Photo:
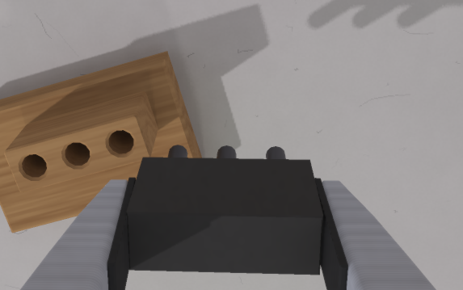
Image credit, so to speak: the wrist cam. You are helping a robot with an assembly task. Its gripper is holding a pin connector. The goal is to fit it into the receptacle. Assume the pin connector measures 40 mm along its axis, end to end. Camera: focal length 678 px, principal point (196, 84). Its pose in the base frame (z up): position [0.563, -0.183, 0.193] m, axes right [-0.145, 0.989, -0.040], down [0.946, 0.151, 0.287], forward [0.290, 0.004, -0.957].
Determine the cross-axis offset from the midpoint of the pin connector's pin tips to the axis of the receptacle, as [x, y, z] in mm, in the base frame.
[8.5, -37.6, 0.0]

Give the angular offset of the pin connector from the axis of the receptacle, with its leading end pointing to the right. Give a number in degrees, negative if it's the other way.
0

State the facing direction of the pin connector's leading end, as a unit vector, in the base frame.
[-0.05, 0.01, -1.00]

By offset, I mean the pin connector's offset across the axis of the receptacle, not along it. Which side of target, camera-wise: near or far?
Near.

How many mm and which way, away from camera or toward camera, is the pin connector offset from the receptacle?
13 mm toward the camera.

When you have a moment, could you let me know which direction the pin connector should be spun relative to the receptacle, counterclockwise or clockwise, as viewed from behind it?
Counterclockwise

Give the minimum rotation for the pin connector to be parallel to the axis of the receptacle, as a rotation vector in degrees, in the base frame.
[0, -3, 0]

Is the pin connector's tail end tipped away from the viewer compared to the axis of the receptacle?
Yes

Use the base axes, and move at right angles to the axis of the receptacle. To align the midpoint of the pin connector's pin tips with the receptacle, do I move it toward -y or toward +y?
-y
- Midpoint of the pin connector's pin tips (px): (226, 154)
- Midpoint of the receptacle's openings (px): (76, 155)
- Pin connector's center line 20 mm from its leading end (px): (225, 193)
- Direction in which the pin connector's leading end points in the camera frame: [0.06, -0.33, 0.94]
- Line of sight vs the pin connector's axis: 25°
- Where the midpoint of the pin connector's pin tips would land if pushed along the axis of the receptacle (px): (226, 146)
